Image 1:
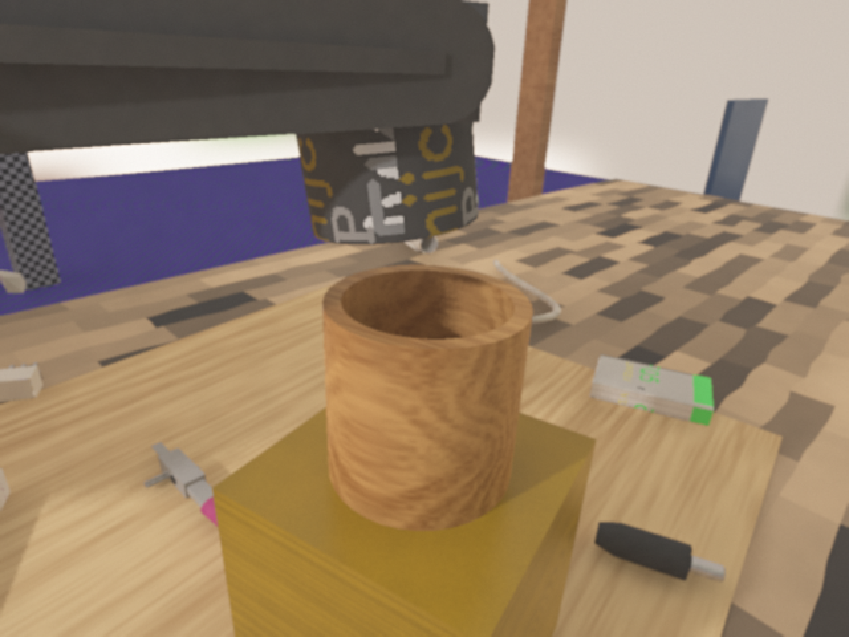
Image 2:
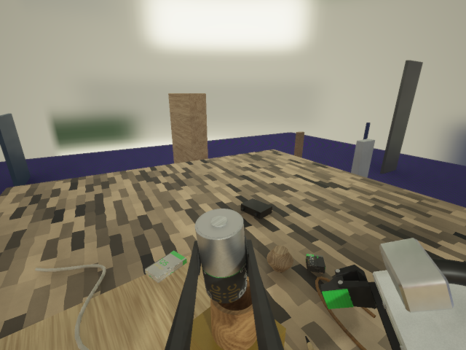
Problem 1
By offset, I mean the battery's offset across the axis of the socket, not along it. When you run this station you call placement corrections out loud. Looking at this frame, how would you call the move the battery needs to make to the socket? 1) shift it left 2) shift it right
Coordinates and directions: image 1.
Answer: 2

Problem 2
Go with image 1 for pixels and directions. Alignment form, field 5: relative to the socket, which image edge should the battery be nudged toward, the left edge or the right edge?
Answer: Right edge

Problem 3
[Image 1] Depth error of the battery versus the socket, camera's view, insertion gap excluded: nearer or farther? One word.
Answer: farther

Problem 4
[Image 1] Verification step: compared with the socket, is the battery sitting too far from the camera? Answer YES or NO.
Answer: YES

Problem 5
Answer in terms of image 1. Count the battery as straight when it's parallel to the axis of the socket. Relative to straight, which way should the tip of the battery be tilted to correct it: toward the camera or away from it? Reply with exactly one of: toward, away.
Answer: away

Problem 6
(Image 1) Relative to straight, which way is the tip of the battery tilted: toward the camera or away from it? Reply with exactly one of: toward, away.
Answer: toward

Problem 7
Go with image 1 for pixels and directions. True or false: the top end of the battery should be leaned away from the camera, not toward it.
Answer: False

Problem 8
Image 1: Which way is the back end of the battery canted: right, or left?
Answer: It's canted left.
